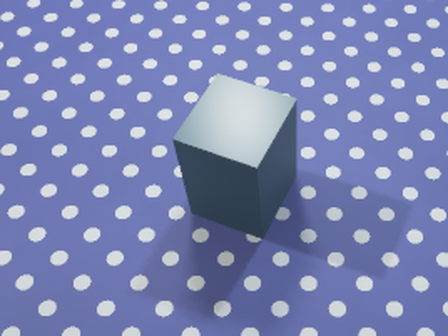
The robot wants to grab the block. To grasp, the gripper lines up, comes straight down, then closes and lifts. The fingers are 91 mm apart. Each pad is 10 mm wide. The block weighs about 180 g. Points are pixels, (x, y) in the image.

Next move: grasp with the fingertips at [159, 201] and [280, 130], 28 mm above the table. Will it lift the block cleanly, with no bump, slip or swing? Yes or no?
Yes
